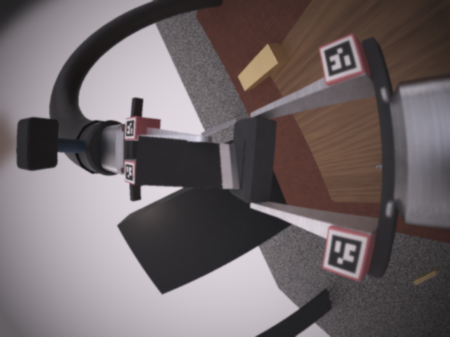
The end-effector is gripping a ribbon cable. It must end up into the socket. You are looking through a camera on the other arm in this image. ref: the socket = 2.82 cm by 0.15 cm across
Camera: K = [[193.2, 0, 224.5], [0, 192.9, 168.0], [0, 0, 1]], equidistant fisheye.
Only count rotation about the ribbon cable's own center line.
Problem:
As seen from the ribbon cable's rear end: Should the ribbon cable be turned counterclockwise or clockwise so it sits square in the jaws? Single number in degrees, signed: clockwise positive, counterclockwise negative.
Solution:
26.8
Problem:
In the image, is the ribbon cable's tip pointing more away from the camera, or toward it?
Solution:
away
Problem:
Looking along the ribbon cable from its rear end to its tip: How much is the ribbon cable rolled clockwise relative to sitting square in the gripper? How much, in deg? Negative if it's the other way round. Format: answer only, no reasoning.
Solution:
-26.8
